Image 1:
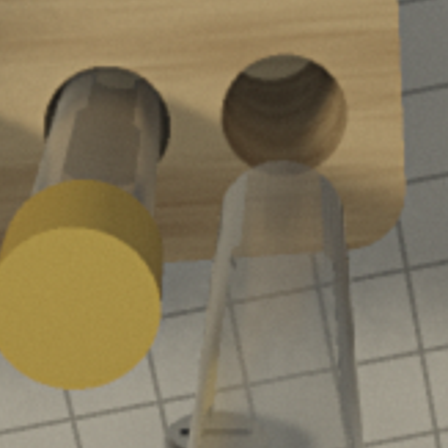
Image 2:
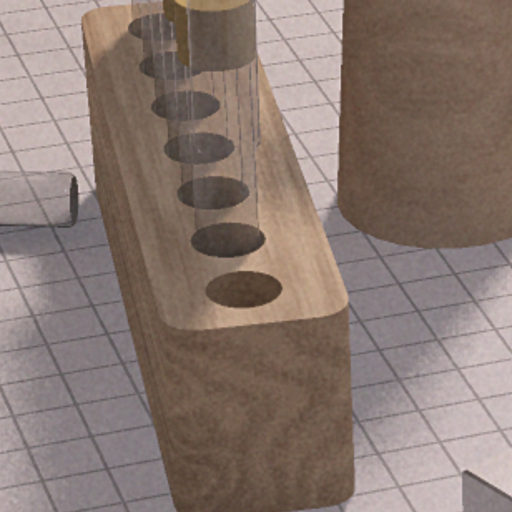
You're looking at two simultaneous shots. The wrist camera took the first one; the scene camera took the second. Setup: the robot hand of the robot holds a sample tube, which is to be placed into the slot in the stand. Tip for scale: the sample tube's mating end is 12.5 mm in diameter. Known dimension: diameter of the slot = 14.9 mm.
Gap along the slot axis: 29.8 mm
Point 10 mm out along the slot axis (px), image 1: [288, 142]

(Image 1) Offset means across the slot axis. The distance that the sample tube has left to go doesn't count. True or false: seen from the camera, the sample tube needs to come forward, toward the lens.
True

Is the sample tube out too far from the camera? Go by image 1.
Yes
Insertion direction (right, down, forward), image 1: [-0.04, -0.23, 0.97]
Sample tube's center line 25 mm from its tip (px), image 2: [221, 20]

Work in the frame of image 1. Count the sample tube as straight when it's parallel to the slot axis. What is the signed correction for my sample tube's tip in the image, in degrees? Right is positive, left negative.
-3°

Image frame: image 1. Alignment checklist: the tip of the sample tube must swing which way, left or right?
left

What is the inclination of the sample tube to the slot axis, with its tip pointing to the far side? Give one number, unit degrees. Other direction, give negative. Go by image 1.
2
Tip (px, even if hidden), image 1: [282, 218]
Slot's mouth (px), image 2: [243, 289]
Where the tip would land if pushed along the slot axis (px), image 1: [270, 127]
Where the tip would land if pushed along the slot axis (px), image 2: [235, 286]
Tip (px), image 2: [227, 147]
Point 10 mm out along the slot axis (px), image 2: [241, 243]
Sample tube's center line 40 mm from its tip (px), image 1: [277, 392]
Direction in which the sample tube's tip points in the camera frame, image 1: [0.02, -0.21, 0.98]
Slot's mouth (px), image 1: [284, 115]

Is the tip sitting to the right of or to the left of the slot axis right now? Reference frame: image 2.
Left

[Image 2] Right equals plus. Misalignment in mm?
-1.6 mm
